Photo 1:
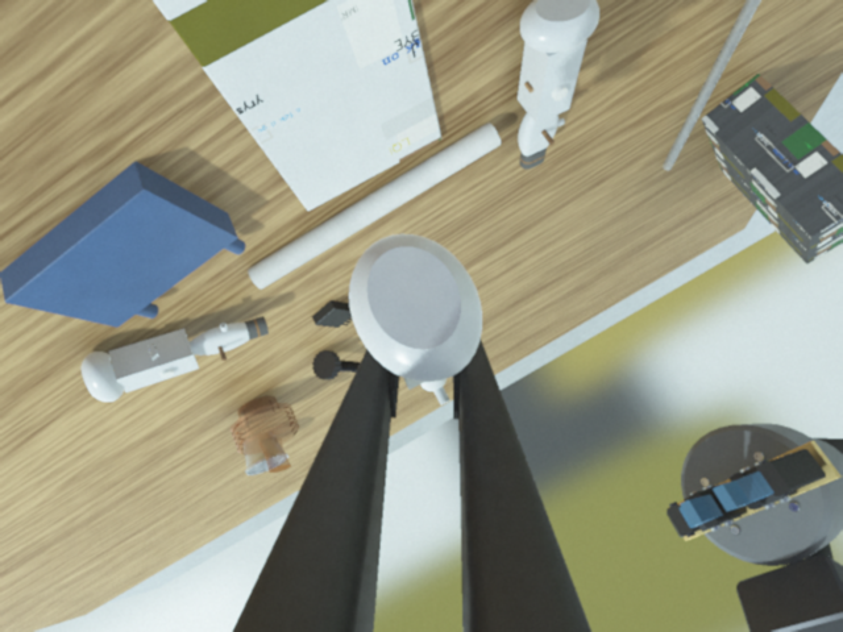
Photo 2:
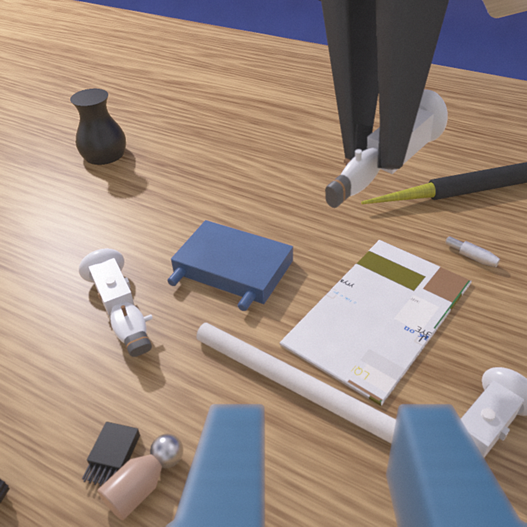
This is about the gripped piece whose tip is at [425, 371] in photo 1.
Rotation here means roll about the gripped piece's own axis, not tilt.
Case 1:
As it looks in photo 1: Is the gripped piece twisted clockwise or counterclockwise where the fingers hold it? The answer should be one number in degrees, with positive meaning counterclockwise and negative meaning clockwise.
27.7

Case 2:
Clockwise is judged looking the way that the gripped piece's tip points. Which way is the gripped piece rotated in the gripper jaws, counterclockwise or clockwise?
Counterclockwise
